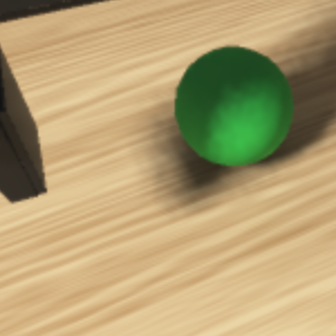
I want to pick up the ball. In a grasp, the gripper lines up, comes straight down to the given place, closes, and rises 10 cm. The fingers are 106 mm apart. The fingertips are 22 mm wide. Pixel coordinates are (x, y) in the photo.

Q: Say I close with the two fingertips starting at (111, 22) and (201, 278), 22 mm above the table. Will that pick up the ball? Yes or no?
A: No
